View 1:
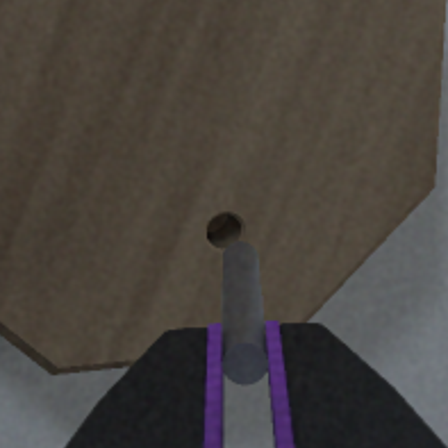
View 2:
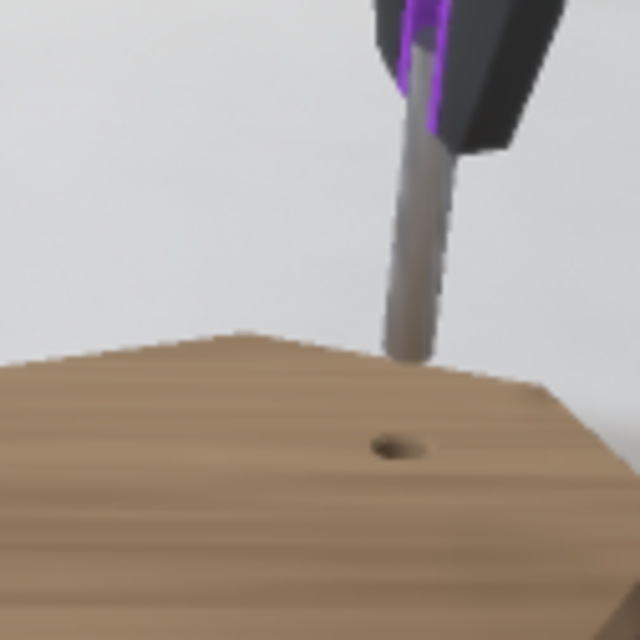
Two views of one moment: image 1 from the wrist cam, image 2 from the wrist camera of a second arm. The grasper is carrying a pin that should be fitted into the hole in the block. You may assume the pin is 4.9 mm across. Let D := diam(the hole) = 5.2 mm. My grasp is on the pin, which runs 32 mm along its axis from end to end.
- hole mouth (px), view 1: [224, 232]
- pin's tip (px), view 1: [240, 258]
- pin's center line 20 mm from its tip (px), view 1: [243, 318]
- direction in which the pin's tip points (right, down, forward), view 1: [-0.01, -0.24, 0.97]
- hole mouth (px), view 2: [402, 446]
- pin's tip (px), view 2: [407, 348]
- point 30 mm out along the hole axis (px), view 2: [398, 135]
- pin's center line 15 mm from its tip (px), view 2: [423, 210]
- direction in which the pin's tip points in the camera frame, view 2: [-0.17, 0.70, 0.69]
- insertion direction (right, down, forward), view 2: [-0.05, 0.85, 0.53]
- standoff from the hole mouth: 10 mm
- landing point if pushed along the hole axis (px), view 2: [409, 447]
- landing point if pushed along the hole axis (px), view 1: [221, 235]
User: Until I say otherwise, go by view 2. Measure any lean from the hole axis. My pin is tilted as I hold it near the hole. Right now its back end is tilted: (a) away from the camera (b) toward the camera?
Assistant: b
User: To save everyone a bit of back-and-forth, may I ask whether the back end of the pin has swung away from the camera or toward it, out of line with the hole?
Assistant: Toward
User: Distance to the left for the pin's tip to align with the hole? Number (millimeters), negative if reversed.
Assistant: 1
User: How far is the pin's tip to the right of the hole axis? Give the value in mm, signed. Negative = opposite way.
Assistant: 1
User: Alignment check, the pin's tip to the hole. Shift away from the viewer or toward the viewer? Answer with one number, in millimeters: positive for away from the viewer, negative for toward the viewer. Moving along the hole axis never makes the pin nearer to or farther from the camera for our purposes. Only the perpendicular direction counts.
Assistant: 0
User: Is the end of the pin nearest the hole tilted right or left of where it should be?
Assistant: left
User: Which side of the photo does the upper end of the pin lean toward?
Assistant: The right.
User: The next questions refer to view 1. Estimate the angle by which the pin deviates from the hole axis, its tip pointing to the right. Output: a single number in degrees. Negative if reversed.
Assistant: 15
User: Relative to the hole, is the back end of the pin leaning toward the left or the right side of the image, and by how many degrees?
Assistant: Toward the left side, 15 degrees
